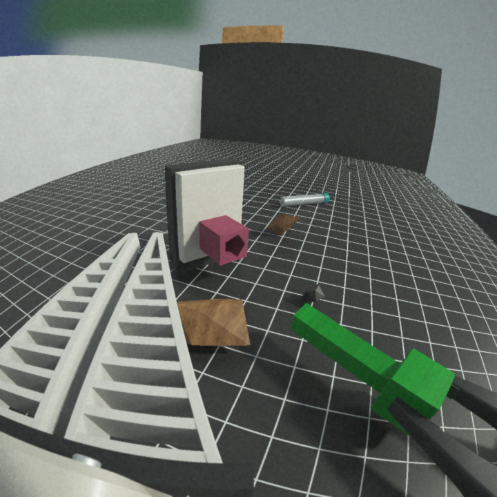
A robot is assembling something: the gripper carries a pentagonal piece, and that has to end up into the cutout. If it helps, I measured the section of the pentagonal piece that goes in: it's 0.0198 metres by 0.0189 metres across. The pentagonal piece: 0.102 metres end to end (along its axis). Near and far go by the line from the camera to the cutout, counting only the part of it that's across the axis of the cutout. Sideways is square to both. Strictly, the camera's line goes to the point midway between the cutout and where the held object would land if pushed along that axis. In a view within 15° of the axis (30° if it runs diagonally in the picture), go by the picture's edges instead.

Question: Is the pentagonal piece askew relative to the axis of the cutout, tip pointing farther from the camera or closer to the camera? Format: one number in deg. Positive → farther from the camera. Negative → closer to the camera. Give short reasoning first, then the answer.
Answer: If it were straight, the pentagonal piece would be seen about 64° from end-on
It's seen about 65° from end-on
Its back end leans 65 - 64 = 1° farther from the camera, so its tip points closer to the camera
Answer: -1
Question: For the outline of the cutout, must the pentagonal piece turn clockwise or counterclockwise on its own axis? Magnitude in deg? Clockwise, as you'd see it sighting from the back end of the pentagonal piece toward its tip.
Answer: 0 deg
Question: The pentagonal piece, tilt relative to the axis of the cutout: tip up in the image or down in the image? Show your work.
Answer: Tip at [300, 316]
50 mm back along its center line: [363, 359]
If it were straight, that would be at [361, 361]
The difference has a component of 2.8 px up in the image
At about 1.75 px/mm, that's 2.8 / 1.75 = 1.6 mm
Its back end leans asin(1.6 / 50) = 2° that way, so its tip points down in the image
Answer: Down
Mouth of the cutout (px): [234, 246]
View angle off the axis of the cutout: 45 deg
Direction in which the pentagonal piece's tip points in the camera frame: [-0.64, -0.39, 0.66]
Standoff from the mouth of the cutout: 80.2 mm
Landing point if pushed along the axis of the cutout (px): [229, 261]
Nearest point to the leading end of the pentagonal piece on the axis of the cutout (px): [308, 298]
